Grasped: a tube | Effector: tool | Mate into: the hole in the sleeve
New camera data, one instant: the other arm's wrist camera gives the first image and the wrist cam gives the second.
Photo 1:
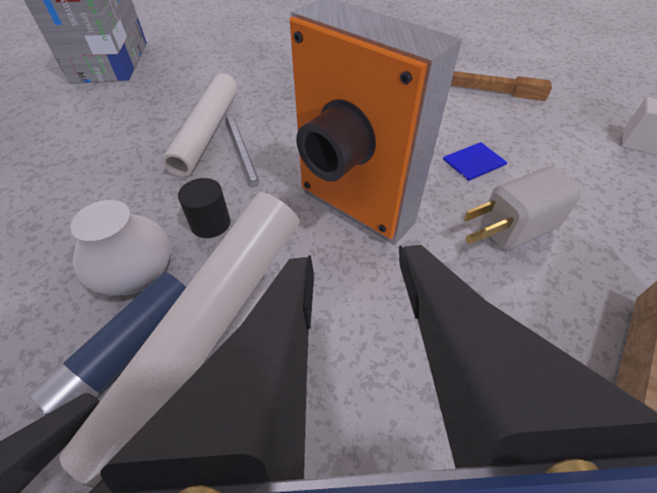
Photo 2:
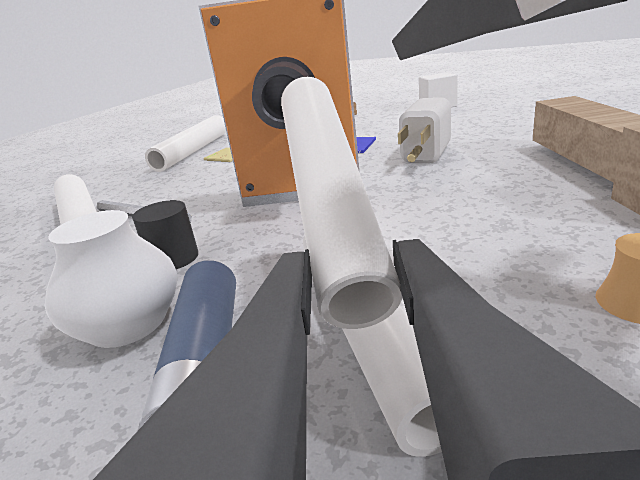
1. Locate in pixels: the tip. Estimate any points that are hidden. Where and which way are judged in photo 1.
(278, 209)

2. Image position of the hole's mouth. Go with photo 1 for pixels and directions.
(319, 154)

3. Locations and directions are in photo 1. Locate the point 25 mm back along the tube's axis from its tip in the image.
(236, 267)

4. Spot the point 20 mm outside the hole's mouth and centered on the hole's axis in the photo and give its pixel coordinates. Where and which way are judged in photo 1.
(286, 178)

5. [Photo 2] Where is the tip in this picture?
(306, 101)

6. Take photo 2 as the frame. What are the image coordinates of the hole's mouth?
(282, 98)

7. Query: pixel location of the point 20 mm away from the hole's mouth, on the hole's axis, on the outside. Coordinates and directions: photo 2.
(278, 108)

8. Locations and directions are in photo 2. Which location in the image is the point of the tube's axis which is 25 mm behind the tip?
(315, 135)

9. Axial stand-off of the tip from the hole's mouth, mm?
37 mm

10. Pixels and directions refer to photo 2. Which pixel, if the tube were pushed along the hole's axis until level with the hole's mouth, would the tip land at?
(309, 85)

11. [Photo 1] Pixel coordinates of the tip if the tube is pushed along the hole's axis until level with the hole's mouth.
(343, 157)

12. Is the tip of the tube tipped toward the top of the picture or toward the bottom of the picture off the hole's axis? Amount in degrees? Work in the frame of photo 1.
15.1° up

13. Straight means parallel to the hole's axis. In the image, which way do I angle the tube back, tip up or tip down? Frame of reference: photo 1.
Tip down

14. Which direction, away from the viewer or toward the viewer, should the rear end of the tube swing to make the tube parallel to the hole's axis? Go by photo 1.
toward

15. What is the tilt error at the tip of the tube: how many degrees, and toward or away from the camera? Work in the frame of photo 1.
8.0° toward the camera

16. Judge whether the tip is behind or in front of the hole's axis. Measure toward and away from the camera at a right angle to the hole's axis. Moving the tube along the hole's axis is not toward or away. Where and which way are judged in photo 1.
in front

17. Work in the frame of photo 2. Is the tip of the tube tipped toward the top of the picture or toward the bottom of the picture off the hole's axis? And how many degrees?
14.6° up

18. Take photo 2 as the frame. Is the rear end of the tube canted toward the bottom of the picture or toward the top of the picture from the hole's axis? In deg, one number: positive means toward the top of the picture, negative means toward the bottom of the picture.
-14.6
